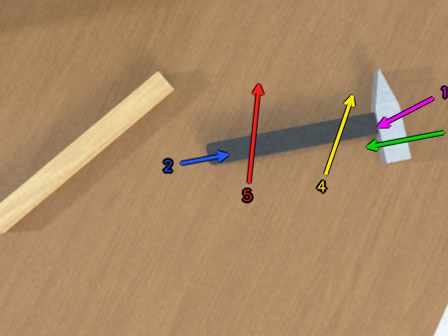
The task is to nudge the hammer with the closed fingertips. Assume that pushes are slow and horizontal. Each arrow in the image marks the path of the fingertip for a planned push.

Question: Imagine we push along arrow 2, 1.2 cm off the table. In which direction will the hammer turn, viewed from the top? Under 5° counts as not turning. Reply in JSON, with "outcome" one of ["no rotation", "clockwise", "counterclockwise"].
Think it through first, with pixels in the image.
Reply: The push goes from [181, 163] to [226, 154].
In the image, it goes mostly right.
The center of mass is at [377, 125].
The push's line passes through the center of mass.
Pushing right, through the center of mass, slides it with almost no turn.
Answer: {"outcome": "no rotation"}
